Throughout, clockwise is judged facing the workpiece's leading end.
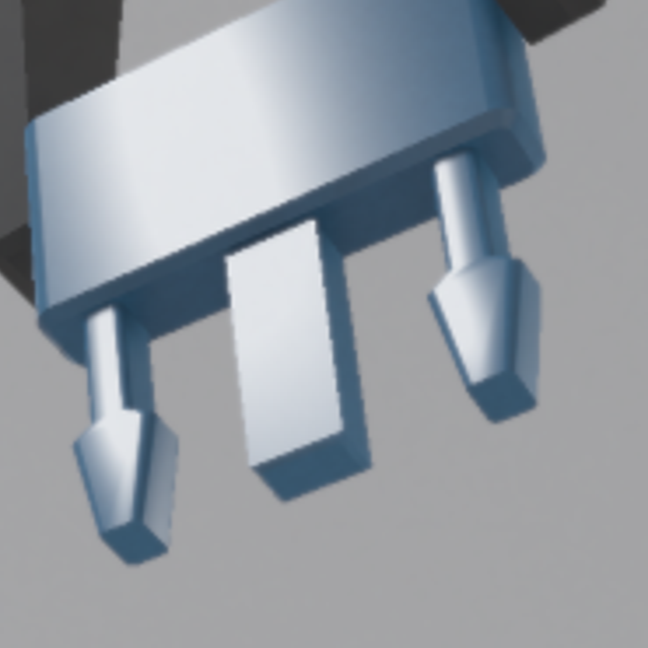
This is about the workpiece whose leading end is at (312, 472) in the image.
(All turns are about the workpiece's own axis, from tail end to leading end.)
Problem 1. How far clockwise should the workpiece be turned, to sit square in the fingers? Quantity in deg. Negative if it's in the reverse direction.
-6.1
